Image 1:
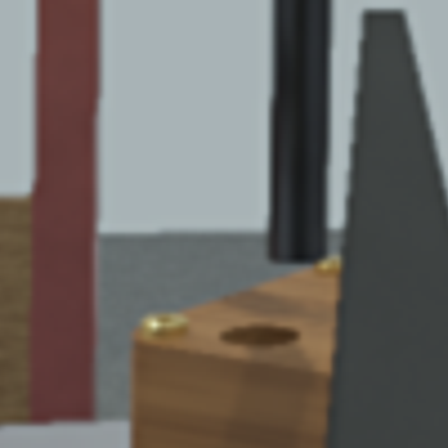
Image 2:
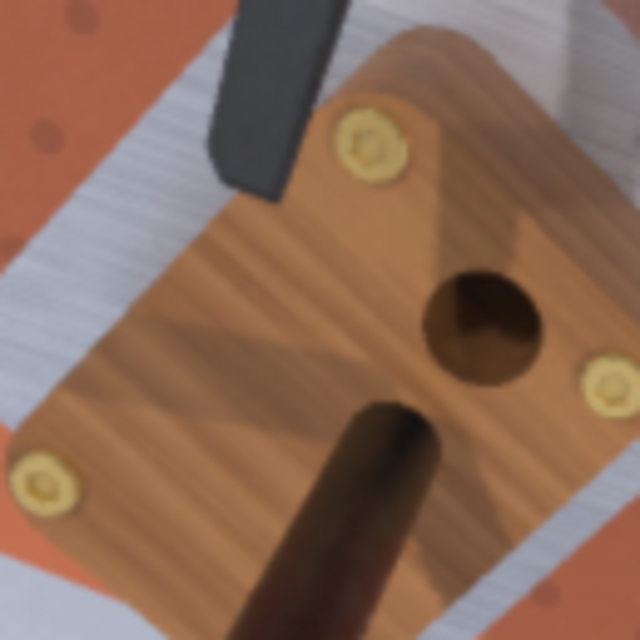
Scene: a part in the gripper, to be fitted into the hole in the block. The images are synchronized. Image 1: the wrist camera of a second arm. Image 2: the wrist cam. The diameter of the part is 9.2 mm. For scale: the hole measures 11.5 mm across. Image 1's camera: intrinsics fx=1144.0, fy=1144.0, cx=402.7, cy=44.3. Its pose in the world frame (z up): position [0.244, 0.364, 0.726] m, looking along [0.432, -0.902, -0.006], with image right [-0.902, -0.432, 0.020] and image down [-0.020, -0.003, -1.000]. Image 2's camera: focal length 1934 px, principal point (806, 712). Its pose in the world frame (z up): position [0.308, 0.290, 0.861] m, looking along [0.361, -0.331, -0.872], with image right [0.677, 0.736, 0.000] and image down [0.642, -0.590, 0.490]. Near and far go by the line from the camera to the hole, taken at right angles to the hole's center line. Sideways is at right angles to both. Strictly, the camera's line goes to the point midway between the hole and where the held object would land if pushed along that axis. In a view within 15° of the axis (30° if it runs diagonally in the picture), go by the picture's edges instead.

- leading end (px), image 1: (297, 258)
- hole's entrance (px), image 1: (260, 335)
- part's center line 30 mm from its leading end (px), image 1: (301, 57)
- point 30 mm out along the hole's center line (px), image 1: (264, 120)
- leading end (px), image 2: (392, 447)
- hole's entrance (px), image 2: (482, 329)
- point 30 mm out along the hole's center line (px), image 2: (428, 446)
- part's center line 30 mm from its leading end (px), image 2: (322, 587)
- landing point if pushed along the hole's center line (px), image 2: (409, 414)
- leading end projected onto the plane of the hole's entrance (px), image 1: (296, 317)
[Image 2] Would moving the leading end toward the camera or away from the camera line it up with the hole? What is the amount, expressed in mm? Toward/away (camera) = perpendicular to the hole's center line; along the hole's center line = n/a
toward, 11.2 mm
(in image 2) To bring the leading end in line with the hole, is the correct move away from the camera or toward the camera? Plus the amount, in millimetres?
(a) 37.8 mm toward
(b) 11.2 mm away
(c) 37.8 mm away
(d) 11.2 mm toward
d
